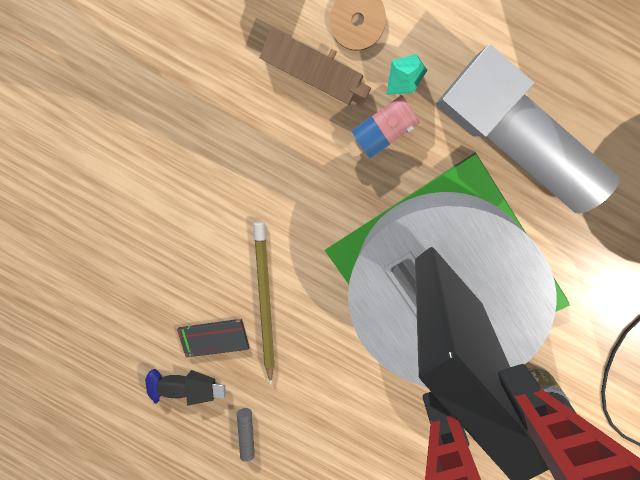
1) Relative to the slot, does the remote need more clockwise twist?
Yes.

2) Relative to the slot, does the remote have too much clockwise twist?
No.

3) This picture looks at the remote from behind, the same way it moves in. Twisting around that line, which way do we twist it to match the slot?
Clockwise.

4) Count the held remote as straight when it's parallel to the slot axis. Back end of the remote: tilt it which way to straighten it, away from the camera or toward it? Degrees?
Away from the camera, 3.2°

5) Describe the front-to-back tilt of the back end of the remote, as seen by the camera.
Leaning toward the camera

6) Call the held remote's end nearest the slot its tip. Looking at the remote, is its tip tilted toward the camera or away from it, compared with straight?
away

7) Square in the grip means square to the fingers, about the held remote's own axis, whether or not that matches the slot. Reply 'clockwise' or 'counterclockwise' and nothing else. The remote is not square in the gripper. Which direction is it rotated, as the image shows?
counterclockwise

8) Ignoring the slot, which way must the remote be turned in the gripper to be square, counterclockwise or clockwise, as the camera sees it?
It must be turned clockwise in the gripper.

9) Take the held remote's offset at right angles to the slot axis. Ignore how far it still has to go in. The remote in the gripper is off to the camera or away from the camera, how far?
To the camera, 11.3 mm.

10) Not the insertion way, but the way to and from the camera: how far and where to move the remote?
11.3 mm farther from the camera

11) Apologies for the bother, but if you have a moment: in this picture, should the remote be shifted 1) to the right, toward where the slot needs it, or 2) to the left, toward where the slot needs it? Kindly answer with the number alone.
2

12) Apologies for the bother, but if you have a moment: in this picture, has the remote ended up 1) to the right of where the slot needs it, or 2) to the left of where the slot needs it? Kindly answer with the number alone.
1

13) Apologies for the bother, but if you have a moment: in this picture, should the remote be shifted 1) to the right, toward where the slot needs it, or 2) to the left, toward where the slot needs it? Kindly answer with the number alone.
2
